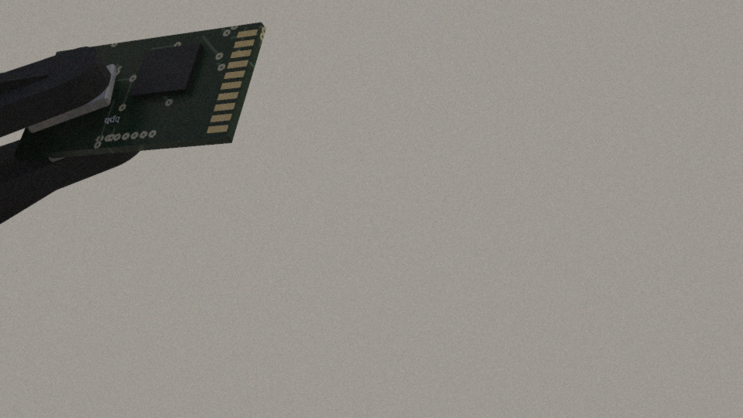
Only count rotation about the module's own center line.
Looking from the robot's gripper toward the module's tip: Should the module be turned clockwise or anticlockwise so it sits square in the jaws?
anticlockwise
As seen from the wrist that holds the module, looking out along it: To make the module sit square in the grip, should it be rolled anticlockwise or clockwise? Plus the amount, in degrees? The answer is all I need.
17° anticlockwise
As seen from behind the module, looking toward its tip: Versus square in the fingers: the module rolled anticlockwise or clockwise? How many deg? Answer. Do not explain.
17° clockwise
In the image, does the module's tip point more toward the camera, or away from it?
toward
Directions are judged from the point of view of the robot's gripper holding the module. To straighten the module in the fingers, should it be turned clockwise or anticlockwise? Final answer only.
anticlockwise
